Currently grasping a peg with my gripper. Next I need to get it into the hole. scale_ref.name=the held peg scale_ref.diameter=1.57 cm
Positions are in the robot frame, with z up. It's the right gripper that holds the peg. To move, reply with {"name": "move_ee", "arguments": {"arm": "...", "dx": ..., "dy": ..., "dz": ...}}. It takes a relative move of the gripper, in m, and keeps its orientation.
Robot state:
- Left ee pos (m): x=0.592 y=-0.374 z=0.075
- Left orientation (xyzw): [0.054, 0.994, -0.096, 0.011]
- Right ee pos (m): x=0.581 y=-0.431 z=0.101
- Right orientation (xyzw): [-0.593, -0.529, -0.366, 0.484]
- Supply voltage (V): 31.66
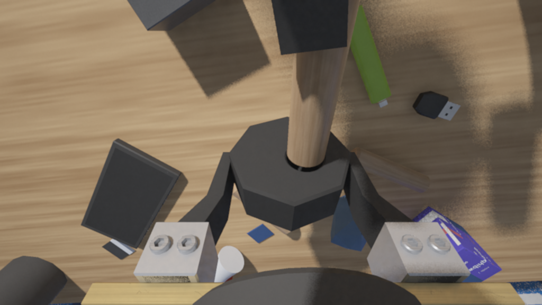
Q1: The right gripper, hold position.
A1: {"name": "move_ee", "arguments": {"arm": "right", "dx": 0.000, "dy": 0.000, "dz": 0.000}}
